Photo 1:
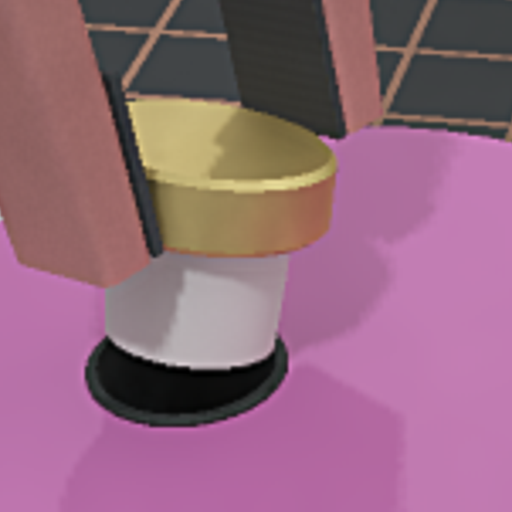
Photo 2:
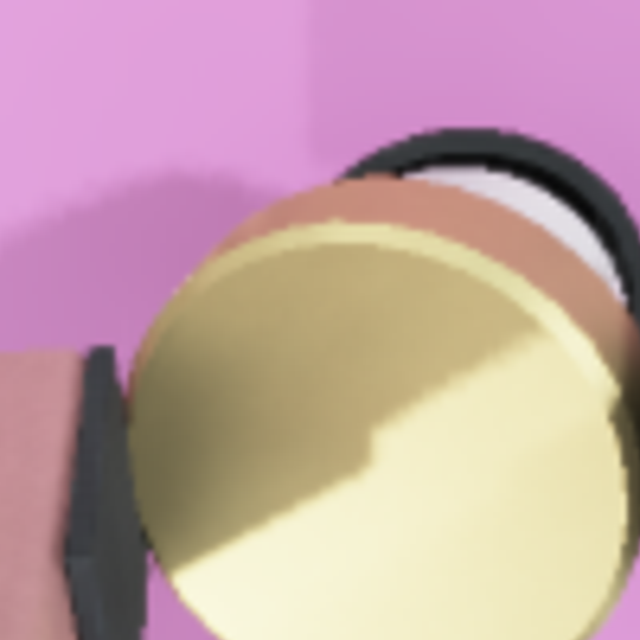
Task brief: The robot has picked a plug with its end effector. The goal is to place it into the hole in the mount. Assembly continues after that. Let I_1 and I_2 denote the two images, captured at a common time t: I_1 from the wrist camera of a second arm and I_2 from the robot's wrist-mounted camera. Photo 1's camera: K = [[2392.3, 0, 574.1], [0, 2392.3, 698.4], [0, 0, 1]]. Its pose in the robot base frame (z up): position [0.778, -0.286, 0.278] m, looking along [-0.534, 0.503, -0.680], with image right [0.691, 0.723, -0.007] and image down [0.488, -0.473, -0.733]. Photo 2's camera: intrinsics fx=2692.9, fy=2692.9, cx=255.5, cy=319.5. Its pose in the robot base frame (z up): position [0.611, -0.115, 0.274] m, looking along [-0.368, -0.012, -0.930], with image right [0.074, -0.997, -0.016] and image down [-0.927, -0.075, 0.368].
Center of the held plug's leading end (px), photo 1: x=190, y=334
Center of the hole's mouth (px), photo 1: x=186, y=361
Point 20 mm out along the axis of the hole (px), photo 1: x=169, y=238
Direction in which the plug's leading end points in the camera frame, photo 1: [-0.16, 0.86, 0.48]
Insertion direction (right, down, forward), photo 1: [0.01, 0.73, 0.68]
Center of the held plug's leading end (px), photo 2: x=468, y=318
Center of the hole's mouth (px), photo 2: x=466, y=312
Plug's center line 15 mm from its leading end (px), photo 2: x=419, y=401
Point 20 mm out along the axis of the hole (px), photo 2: x=482, y=418
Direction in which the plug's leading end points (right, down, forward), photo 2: [0.30, -0.38, 0.88]
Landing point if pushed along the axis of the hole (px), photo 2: x=464, y=293
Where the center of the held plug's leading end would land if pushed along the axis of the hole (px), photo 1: x=194, y=364

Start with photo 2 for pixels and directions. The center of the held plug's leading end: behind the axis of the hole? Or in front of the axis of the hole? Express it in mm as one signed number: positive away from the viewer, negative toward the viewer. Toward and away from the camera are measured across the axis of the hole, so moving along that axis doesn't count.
-1.5

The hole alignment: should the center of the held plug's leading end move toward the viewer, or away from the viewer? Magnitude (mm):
1.5 mm away

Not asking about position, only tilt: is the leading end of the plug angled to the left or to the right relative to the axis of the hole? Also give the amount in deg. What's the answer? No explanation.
16.3° right

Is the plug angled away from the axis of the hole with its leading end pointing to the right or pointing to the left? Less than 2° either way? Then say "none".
Right

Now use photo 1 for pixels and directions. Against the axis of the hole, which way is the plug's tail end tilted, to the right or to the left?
Right
